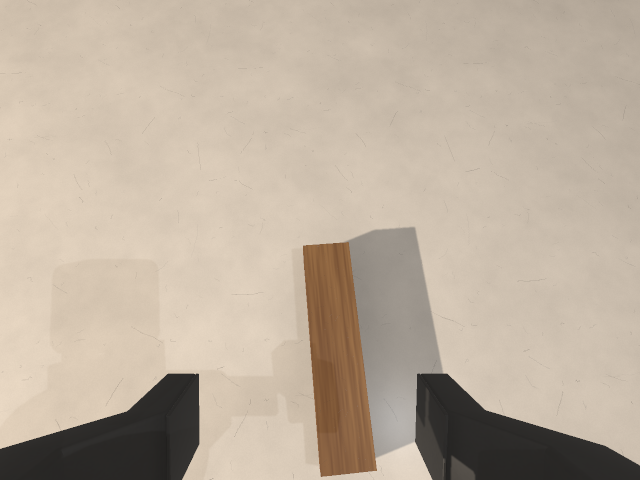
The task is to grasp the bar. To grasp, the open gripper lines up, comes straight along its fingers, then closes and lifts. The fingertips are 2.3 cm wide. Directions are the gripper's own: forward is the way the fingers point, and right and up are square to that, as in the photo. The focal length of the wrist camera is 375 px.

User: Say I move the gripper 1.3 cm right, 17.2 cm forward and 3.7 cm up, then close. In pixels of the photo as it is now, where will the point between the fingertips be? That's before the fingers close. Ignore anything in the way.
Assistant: [326, 247]

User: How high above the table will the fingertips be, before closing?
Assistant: 2.1 cm

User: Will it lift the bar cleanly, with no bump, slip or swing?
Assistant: Yes.

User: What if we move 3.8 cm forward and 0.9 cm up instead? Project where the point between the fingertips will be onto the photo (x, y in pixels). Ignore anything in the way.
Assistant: [309, 341]

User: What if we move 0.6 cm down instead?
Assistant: [308, 425]

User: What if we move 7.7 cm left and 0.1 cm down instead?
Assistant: [66, 413]

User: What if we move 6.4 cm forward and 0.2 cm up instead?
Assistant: [309, 336]
